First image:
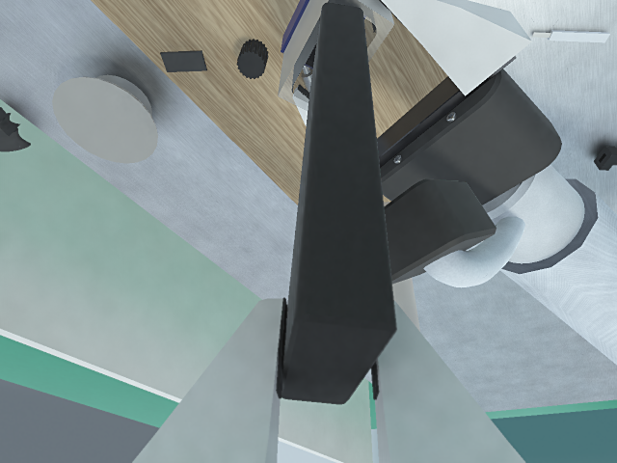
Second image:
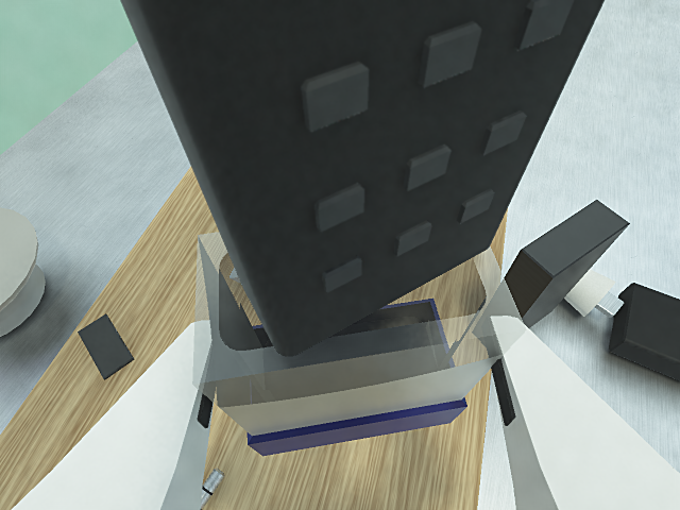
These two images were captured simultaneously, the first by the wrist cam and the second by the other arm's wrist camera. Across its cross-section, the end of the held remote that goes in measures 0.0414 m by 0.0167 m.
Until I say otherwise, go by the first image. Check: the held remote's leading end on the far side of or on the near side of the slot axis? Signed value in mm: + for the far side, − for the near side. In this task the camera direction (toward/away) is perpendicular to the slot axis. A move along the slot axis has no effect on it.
-4
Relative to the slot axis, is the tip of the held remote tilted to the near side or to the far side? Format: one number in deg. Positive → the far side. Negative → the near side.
+1.2
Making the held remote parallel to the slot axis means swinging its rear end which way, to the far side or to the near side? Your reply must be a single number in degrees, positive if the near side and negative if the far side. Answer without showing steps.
-1.2
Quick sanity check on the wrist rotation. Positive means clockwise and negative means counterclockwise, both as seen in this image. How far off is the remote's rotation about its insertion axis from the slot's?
-21.4°
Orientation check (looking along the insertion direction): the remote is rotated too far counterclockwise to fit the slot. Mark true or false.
True
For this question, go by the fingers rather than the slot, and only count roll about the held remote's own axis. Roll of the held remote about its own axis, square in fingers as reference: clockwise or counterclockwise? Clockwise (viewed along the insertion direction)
clockwise
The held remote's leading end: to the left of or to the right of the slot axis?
right
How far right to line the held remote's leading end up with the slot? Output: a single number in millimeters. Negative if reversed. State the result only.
-1
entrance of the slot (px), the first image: [331, 63]
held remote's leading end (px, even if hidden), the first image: [334, 56]
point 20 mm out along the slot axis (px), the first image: [332, 86]
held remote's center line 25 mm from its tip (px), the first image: [333, 85]
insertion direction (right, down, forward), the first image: [0.02, -0.77, 0.64]
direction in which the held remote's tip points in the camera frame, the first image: [0.06, -0.76, 0.65]
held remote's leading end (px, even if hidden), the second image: [370, 264]
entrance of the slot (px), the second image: [349, 278]
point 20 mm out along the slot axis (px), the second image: [348, 204]
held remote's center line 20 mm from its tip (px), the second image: [375, 180]
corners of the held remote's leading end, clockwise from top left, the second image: [246, 283], [435, 192], [488, 245], [285, 357]
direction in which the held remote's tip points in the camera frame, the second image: [0.02, 0.57, 0.82]
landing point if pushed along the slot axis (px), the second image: [369, 270]
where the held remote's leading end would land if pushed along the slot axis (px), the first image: [334, 54]
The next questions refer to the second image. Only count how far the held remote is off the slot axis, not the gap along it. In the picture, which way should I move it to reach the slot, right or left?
left
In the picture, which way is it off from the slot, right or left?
right
